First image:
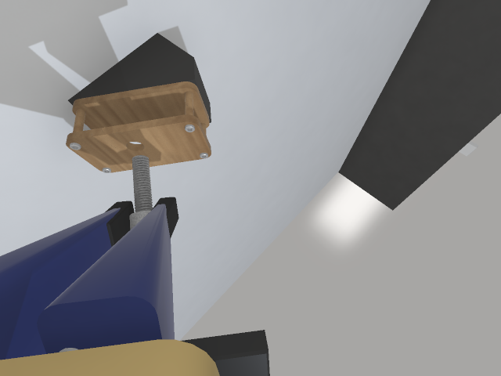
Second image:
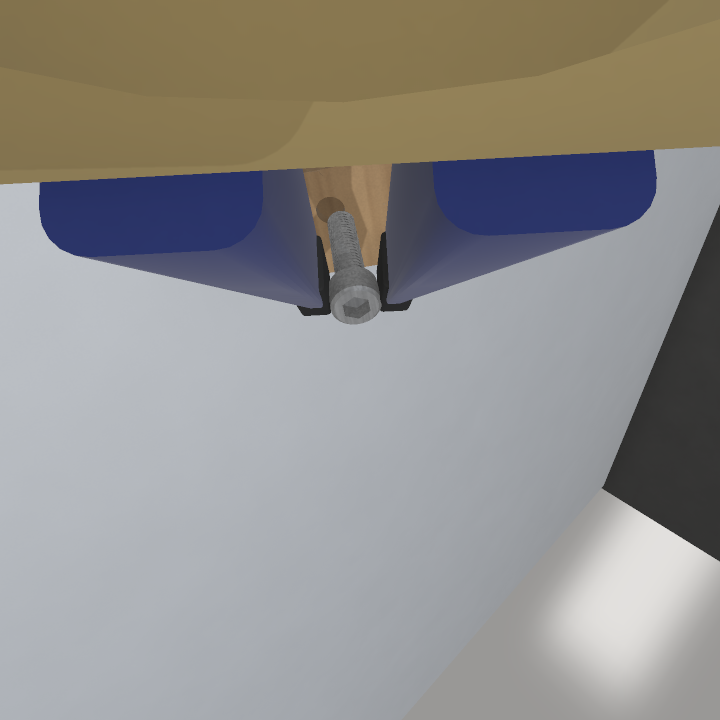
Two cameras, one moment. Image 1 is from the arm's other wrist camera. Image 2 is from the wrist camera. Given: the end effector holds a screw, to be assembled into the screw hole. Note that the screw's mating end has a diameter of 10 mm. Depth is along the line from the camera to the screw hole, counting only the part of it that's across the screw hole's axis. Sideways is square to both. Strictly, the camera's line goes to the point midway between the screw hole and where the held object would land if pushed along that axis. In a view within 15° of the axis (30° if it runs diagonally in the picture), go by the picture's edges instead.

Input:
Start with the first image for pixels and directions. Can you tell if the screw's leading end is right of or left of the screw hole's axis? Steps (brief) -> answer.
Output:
Leading end at (140, 158), screw hole at (135, 146)
Gap along the axis ≈ 9.3 mm
Pushed straight in, it lands at (141, 145)
Its miss has a component of 5.8 px right
Scale that way ≈ 1.73 px/mm
Offset = 5.8 / 1.73 = 3.4 mm
Answer: right

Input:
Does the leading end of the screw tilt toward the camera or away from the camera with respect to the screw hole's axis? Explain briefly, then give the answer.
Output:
Leading end at (140, 158)
30 mm back along its center line: (143, 204)
If it were straight, that would be at (137, 204)
The difference has a component of 0.6 px away from the camera
At about 0.63 px/mm, that's 0.6 / 0.63 = 1.0 mm
Its back end leans asin(1.0 / 30) = 2° that way, so its leading end points toward the camera
Answer: toward

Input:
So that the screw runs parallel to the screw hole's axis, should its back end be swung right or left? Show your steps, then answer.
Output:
Leading end at (140, 158)
30 mm back along its center line: (143, 204)
If it were straight, that would be at (137, 204)
The difference has a component of 5.8 px right
At about 1.87 px/mm, that's 5.8 / 1.87 = 3.1 mm
Its back end leans asin(3.1 / 30) = 6° that way, so its leading end points left
Answer: left
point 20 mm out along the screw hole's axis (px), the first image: (133, 174)
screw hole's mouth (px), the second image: (330, 210)
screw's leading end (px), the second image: (340, 222)
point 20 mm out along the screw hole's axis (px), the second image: (330, 238)
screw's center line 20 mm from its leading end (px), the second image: (346, 255)
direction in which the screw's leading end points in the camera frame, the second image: [-0.13, -0.74, 0.66]
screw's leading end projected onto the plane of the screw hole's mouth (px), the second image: (340, 209)
